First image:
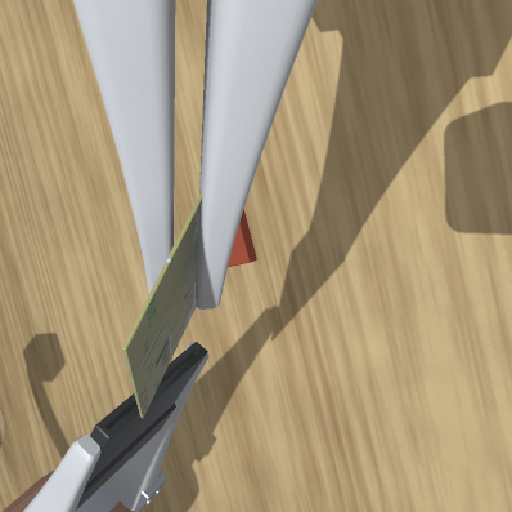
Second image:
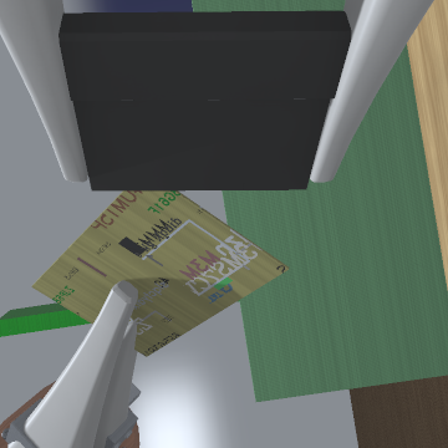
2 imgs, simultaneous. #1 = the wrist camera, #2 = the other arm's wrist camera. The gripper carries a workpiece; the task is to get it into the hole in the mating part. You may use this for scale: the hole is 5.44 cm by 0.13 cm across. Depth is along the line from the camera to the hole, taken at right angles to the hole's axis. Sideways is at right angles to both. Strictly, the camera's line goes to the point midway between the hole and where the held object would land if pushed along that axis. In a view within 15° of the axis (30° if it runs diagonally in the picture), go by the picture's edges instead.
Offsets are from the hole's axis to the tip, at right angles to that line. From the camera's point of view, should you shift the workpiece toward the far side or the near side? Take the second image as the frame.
The far side

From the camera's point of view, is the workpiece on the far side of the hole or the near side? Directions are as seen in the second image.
The near side

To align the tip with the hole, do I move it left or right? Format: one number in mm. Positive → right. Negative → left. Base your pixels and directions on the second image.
-6.4

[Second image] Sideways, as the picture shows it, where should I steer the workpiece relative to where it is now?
Further left

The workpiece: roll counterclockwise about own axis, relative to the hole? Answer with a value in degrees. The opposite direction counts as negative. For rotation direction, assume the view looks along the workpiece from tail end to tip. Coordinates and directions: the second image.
+18

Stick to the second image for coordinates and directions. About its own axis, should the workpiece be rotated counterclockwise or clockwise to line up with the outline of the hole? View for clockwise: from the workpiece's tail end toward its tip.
Clockwise

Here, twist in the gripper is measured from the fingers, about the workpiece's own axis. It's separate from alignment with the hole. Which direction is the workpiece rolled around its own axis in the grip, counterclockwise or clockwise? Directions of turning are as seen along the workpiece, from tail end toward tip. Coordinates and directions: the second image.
Clockwise

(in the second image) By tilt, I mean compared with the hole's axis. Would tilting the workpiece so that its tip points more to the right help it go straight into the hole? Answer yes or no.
no
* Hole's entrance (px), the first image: (157, 384)
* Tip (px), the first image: (176, 344)
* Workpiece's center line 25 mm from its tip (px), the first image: (177, 322)
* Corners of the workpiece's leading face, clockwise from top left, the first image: (205, 280), (208, 281), (145, 414), (142, 413)
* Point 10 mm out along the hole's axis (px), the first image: (168, 367)
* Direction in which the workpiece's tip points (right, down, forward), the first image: [0.03, 0.37, 0.93]
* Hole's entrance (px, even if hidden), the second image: (198, 182)
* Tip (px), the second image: (219, 220)
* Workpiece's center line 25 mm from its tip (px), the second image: (173, 255)
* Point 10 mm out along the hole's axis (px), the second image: (198, 203)
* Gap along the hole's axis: 14.2 mm
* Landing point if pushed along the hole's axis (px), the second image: (221, 191)
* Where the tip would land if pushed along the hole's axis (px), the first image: (161, 369)

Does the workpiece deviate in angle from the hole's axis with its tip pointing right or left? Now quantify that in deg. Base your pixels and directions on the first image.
7 degrees right

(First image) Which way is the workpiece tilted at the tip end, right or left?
Right
